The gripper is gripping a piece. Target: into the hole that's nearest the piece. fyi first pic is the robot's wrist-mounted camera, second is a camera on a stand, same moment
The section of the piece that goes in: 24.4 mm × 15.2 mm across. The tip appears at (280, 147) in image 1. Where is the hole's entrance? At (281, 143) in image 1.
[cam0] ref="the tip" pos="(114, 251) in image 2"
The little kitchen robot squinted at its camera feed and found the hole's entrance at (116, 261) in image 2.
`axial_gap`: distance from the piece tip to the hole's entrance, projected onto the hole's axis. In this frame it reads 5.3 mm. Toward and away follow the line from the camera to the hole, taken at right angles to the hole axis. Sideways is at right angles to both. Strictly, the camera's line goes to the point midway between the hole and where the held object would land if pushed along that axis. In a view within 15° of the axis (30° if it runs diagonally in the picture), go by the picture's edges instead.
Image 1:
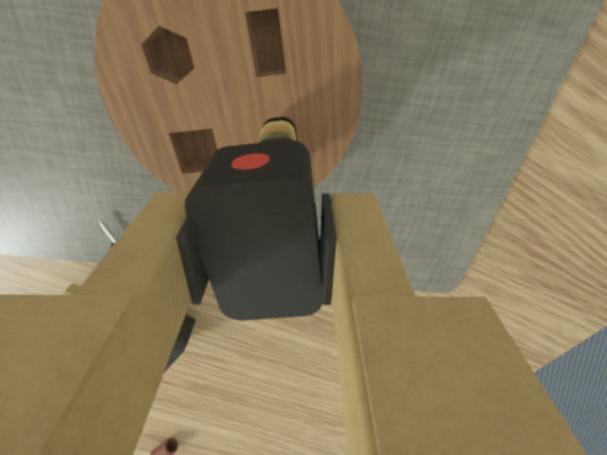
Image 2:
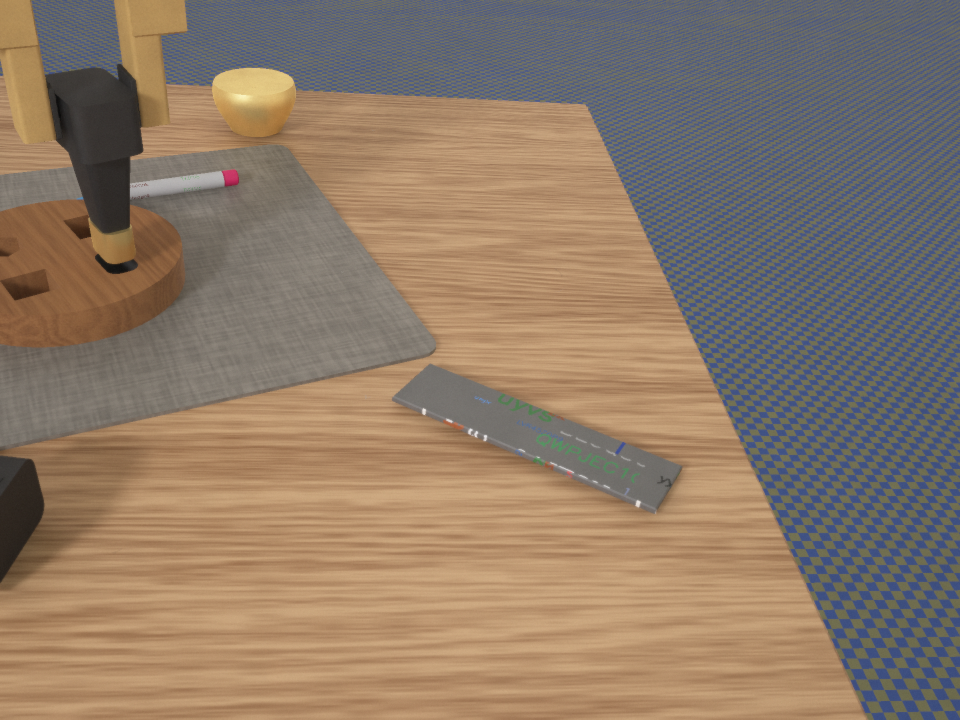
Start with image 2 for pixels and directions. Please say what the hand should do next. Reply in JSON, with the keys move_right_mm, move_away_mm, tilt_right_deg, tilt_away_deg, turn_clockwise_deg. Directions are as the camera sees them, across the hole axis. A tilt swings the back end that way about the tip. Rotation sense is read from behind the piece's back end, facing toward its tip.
{"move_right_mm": 0.0, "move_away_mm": 0.0, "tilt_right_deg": 0, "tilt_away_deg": 0, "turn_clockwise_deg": 0}
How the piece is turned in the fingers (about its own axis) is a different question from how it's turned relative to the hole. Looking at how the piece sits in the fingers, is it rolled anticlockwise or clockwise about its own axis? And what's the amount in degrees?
6.7 deg anticlockwise
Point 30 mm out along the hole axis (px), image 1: (276, 168)
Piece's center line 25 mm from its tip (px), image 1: (276, 168)
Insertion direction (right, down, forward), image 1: [0.00, -0.55, 0.84]
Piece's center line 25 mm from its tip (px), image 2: (107, 206)
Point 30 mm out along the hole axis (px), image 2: (107, 206)
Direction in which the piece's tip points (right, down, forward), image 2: [-0.08, 0.81, 0.58]
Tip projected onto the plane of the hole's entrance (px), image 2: (116, 261)
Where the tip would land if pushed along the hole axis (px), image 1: (281, 143)
